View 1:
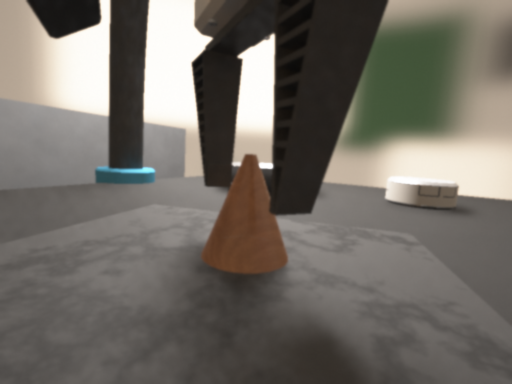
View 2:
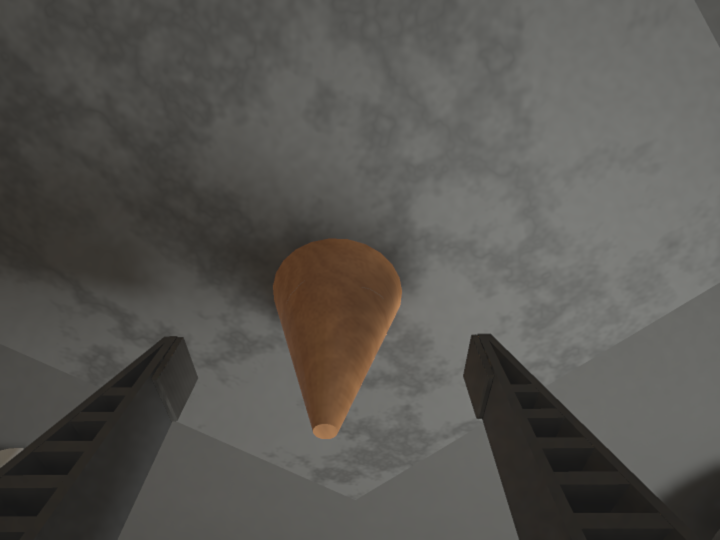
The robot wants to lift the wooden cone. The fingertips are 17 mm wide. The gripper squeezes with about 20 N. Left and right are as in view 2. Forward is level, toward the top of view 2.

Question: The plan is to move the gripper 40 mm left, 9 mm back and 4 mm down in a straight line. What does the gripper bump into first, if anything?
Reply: The wooden cone
